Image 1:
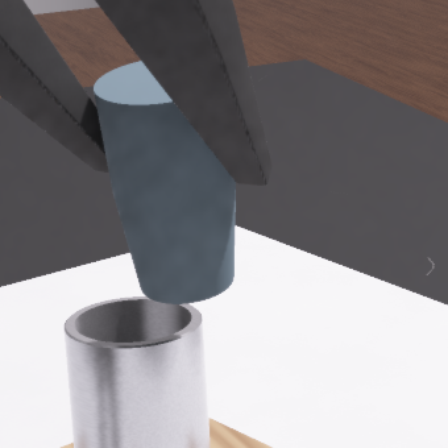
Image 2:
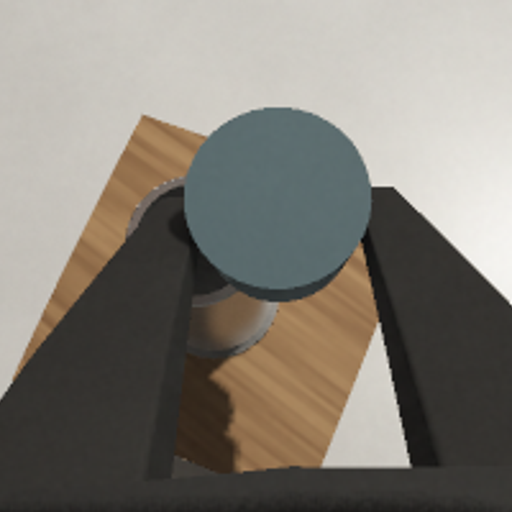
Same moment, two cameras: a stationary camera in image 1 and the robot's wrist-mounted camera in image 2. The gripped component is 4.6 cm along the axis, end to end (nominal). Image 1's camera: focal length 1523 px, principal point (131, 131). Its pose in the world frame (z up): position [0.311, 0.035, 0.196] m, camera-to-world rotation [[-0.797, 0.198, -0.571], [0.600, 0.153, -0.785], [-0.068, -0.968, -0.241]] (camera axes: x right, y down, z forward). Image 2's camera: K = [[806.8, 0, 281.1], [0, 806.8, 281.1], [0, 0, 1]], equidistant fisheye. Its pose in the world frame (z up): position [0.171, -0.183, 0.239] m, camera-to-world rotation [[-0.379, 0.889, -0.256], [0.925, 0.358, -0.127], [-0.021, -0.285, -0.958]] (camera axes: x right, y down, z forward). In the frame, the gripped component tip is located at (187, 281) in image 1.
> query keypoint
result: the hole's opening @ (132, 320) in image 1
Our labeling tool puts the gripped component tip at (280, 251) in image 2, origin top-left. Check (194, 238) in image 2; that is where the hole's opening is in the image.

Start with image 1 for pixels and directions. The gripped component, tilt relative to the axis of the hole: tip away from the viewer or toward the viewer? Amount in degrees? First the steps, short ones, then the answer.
If it were straight, the gripped component would be seen about 70° from end-on
It's seen about 63° from end-on
Its tail end leans 70 - 63 = 7° toward the viewer, so its tip points away from the viewer
So: Away, 7 degrees
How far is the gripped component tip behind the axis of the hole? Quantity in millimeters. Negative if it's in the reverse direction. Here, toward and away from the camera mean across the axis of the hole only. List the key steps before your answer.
Image 1: tip at (187, 281), hole at (132, 320)
Image 2: tip at (280, 251), hole at (194, 238)
Let g be the gap along the axis, d the offset away from image 1's camera, and s the offset to the right in image 1
s ≈ 12.4 mm
In image 1 it looks 7.3 mm out along the axis: 0.93 g + 0.36 d - 0.01 s = 7.3
In image 2 it looks -8.5 mm out along the axis: 0.36 g + 0.92 d + 0.16 s = -8.5
Solving: g = 14.6 mm, d = -17.1 mm
So: -17.1
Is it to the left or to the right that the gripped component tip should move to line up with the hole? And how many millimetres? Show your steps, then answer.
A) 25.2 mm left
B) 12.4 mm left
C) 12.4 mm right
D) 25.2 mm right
Tip at (187, 281), hole at (132, 320)
Gap along the axis ≈ 14.5 mm
Pushed straight in, it lands at (191, 345)
Its miss has a component of 56.4 px to the right
Scale that way ≈ 4.56 px/mm
Offset = 56.4 / 4.56 = 12.4 mm
So: B
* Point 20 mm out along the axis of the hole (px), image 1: (126, 235)
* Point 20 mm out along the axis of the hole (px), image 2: (181, 204)
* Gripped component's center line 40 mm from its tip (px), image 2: (278, 204)
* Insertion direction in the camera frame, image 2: [0.02, 0.28, 0.96]
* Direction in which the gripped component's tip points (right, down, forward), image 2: [0.01, 0.14, 0.99]
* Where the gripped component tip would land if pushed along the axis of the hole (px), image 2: (281, 273)
